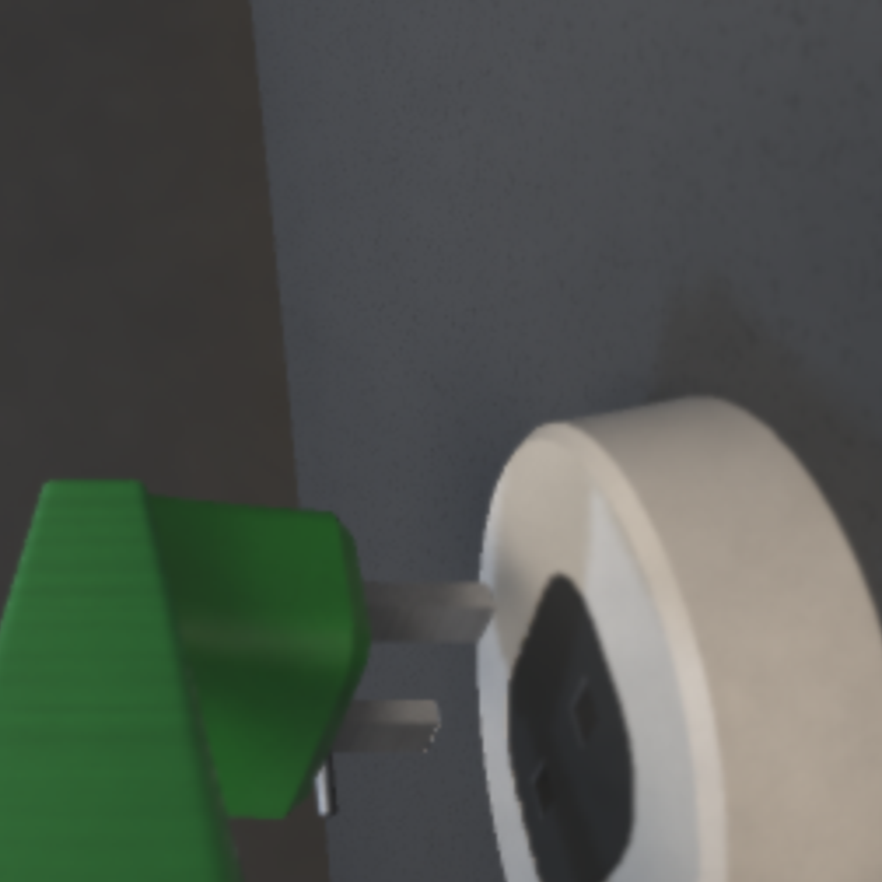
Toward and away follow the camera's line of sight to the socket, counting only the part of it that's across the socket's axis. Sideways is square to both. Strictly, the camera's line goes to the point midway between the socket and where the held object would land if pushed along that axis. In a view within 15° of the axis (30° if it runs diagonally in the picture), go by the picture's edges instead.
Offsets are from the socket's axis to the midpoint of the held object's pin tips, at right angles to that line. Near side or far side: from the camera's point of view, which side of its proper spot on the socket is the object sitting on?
Far side
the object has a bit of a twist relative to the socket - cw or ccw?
ccw
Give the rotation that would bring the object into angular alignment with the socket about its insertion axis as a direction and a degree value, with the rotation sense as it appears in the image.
clockwise 12 deg
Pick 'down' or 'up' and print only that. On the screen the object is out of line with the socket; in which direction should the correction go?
down
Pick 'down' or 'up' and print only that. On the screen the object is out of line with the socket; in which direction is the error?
up
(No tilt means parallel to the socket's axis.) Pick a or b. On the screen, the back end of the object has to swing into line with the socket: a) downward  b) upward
a
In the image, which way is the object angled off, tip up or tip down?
Tip down
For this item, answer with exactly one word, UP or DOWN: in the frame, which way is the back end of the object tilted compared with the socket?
UP
